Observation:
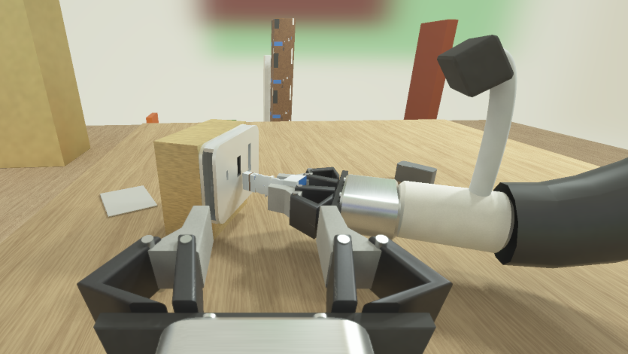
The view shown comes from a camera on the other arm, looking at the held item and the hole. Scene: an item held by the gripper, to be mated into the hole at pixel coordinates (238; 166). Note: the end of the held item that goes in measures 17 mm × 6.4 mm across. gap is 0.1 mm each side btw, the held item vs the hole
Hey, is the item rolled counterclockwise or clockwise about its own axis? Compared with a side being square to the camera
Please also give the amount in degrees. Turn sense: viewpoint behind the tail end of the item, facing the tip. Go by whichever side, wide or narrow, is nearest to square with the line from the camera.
counterclockwise, 27.8°
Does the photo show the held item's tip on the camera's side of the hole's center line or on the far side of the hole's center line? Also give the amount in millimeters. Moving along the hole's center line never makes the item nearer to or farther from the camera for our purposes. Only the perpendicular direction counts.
Can't tell exactly from this view: probably between 10.0 mm to the far side and 21.0 mm to the far side. A closer look or another angle would help.
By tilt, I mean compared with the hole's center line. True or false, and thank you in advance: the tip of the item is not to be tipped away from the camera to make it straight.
True
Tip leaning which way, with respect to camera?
Away from the camera.
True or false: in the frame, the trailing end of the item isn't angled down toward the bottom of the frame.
False
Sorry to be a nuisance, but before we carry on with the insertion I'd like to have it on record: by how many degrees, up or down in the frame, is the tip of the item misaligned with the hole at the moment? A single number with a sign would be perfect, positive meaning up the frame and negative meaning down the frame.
+5.2°
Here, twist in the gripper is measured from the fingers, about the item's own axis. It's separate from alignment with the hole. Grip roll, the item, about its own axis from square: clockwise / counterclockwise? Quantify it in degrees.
counterclockwise, 1.4°
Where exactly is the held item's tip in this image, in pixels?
(244, 180)
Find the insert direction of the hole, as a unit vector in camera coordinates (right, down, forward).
[-0.95, -0.13, 0.29]
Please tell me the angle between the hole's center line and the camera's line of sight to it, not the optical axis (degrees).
68.1°
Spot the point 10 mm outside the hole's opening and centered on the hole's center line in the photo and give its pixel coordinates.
(248, 167)
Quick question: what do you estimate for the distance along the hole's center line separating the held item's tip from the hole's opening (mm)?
2.7 mm
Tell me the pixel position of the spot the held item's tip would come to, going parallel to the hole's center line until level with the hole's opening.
(242, 179)
